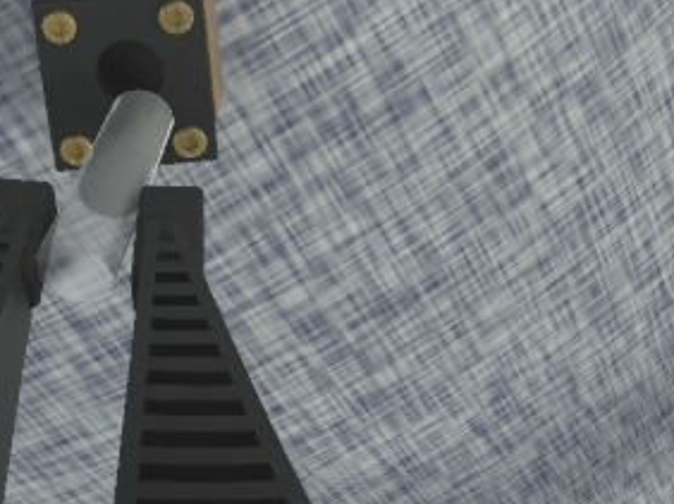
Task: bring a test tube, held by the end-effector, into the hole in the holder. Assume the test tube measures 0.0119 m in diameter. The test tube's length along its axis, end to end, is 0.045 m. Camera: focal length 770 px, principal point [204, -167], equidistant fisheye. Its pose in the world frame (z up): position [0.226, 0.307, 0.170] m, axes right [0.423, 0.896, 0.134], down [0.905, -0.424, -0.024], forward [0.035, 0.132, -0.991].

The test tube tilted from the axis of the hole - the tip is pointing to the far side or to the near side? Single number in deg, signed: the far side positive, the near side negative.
-15

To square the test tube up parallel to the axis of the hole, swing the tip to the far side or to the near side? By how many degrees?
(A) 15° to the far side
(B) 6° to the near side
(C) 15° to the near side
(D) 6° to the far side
A

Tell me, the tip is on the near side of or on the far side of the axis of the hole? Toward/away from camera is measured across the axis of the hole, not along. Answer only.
Far side

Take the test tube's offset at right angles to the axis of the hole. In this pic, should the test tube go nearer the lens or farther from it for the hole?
Nearer
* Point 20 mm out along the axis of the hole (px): [121, 104]

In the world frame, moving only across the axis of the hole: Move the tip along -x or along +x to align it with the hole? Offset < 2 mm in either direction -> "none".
-x
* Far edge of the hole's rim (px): [123, 103]
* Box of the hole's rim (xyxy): [95, 40, 163, 104]
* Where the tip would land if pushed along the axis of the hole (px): [146, 96]
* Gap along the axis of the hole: 1.07 cm
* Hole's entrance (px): [129, 72]

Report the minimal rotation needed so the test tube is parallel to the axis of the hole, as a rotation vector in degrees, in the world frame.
[-15, -7, -1]

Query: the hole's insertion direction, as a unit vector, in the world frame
[0.04, 0.11, -0.99]

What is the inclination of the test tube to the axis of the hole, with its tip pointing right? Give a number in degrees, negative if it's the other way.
7

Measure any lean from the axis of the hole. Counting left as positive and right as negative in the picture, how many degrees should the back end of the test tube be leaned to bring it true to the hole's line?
-7°

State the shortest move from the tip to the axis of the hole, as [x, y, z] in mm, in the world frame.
[-6.0, -0.8, -0.3]
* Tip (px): [143, 113]
